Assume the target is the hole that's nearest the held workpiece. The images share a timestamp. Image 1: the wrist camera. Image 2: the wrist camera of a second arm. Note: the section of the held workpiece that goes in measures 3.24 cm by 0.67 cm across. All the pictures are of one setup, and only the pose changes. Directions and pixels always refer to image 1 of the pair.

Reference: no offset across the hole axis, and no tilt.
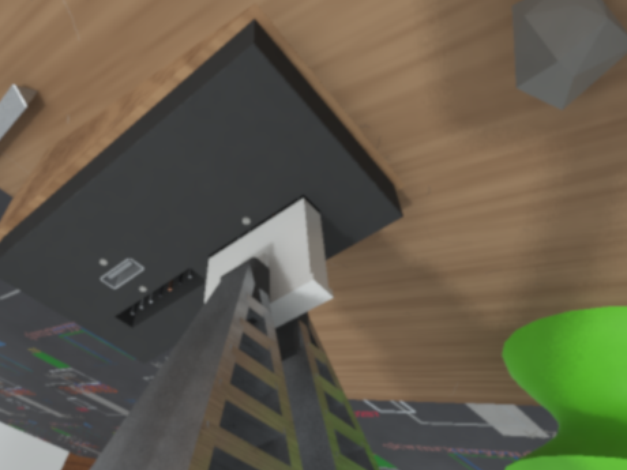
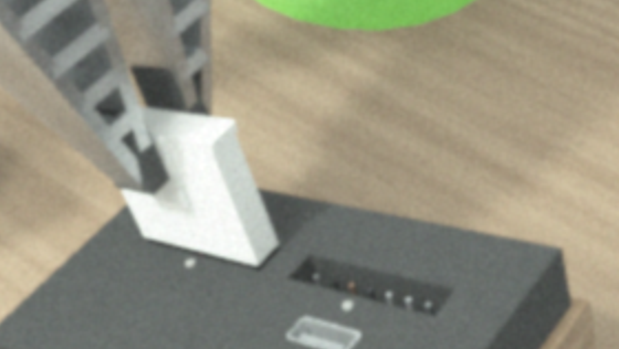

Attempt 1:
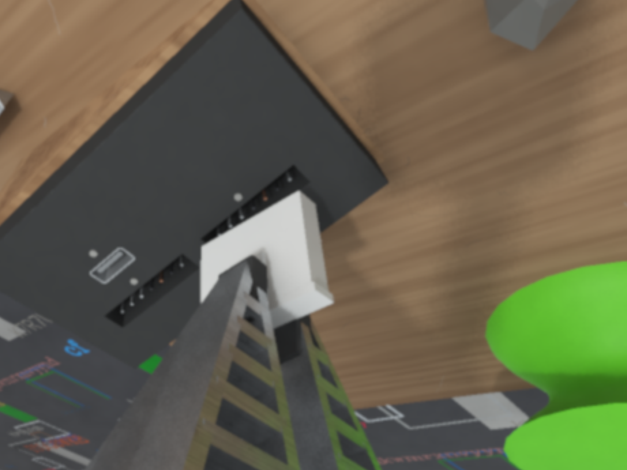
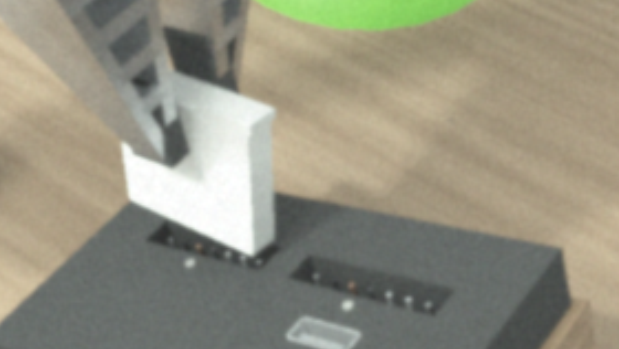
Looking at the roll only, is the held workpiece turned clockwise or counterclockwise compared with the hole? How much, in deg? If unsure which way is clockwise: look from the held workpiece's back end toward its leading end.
0°
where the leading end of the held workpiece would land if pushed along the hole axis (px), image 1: (253, 211)
